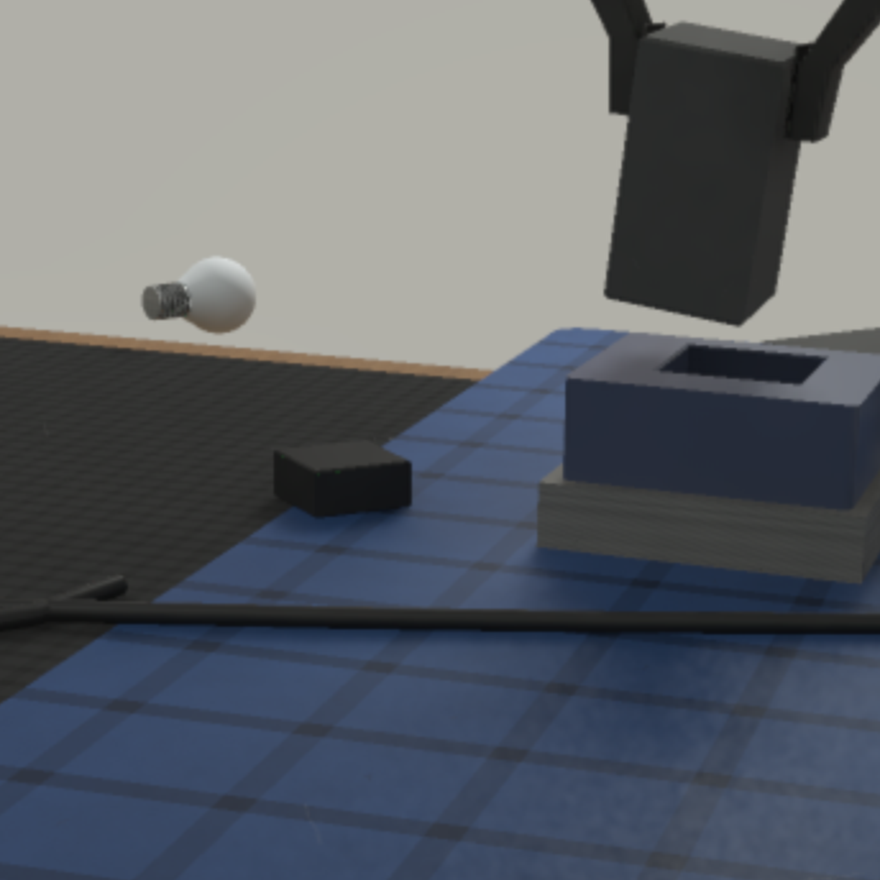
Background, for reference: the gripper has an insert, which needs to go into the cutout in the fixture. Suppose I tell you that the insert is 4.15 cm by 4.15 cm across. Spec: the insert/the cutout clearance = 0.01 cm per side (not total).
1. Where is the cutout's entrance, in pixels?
(742,363)

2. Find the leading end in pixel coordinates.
(690,298)

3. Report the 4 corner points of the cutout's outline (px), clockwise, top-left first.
(654,370), (688,344), (825,357), (799,384)

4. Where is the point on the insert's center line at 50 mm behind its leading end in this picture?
(717,127)

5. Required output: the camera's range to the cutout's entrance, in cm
67.3 cm

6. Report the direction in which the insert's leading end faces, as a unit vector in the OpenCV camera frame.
[-0.14, 0.91, 0.39]

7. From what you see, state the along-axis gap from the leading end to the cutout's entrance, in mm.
17 mm

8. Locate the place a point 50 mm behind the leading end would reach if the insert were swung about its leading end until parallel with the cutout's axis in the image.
(699,123)

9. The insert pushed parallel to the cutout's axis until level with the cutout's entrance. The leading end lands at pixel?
(687,354)

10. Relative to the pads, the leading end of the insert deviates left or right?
left

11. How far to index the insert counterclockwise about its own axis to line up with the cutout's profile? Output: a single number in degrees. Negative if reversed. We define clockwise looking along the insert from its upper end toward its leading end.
1

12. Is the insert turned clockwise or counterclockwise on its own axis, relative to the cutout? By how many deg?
clockwise, 1°

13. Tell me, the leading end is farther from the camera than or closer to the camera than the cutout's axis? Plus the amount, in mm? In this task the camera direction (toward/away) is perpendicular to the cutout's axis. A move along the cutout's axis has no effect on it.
Unclear from this view: probably between 2 mm closer and 14 mm farther. A closer look or another angle would help.

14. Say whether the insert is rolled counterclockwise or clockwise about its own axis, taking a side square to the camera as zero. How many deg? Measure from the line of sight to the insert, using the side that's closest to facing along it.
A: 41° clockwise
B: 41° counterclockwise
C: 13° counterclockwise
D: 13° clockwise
D

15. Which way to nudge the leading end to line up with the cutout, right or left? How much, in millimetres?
right, 16 mm

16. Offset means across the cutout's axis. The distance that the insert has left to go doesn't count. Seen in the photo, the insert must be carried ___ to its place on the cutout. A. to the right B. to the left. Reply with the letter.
A

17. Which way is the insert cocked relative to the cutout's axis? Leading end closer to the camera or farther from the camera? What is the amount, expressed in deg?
farther, 5°

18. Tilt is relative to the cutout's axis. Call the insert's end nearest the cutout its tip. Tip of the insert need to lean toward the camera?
Yes

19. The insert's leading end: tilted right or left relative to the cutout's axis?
left

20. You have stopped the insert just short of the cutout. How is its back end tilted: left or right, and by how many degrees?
Right, 6°

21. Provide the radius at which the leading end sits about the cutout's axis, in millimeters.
19 mm
